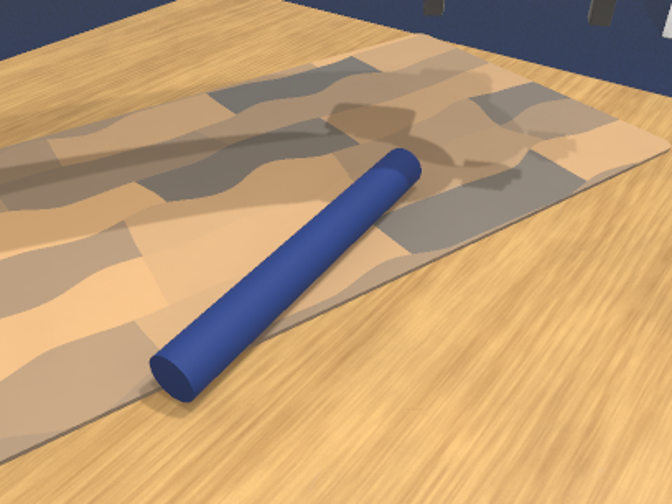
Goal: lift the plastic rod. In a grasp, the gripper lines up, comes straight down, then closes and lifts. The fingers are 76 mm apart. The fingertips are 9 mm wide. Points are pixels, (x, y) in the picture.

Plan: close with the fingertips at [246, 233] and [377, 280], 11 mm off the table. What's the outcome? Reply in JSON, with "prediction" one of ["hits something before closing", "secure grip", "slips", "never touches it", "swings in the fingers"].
{"prediction": "secure grip"}
